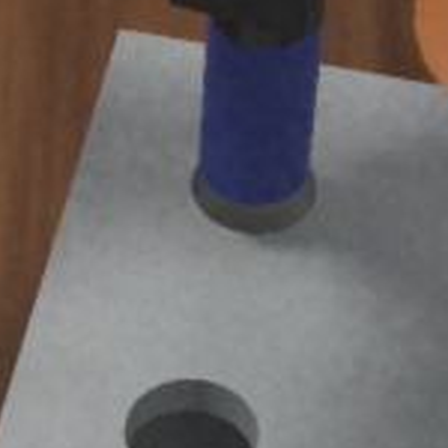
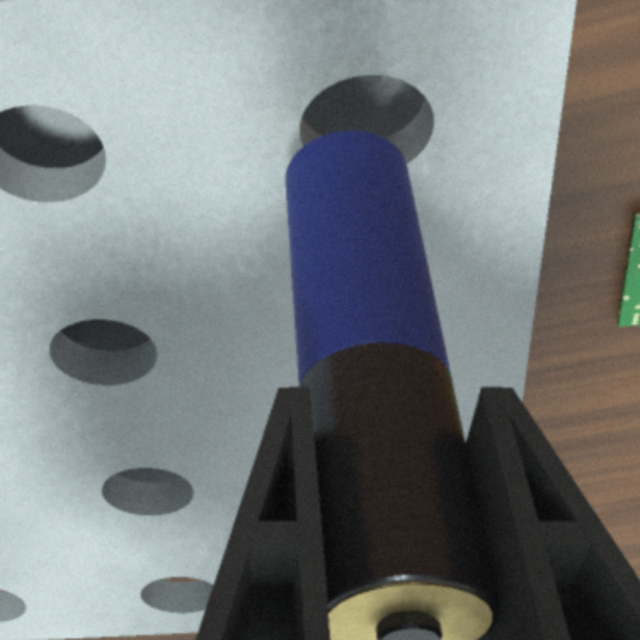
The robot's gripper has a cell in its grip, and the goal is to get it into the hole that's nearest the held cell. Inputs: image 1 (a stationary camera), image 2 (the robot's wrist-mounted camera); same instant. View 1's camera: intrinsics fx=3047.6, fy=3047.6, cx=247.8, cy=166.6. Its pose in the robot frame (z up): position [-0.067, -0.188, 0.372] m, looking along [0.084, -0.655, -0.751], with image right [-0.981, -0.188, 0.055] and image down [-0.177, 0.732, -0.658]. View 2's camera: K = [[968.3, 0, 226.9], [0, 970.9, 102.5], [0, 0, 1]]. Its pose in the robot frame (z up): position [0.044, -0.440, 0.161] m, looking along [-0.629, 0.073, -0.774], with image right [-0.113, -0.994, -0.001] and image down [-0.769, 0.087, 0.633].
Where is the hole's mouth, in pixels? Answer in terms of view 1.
[254, 186]
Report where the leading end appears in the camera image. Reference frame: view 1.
[253, 165]
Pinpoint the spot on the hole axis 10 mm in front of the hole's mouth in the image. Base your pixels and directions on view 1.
[258, 135]
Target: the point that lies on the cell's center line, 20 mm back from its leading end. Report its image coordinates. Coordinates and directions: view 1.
[262, 58]
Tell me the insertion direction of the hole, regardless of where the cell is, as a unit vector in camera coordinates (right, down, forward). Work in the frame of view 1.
[-0.05, 0.66, 0.75]
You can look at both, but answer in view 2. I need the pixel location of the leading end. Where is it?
[345, 174]
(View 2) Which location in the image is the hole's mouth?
[366, 128]
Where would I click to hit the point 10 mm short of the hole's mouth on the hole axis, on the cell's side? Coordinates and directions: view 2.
[376, 185]
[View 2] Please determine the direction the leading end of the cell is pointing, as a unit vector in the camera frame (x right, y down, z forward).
[0.00, -0.63, 0.78]
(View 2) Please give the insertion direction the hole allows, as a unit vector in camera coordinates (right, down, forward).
[0.00, -0.63, 0.77]
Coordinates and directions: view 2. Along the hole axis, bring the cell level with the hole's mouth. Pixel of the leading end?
[340, 131]
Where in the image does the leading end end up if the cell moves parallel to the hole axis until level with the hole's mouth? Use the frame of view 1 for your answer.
[250, 204]
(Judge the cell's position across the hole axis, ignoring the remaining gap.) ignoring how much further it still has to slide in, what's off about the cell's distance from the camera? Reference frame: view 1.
it's too close
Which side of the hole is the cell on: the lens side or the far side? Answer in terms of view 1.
the lens side
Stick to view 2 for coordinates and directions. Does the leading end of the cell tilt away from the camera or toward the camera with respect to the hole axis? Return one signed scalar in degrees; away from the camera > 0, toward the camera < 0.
+0.1
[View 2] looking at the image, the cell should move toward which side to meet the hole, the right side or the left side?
the right side
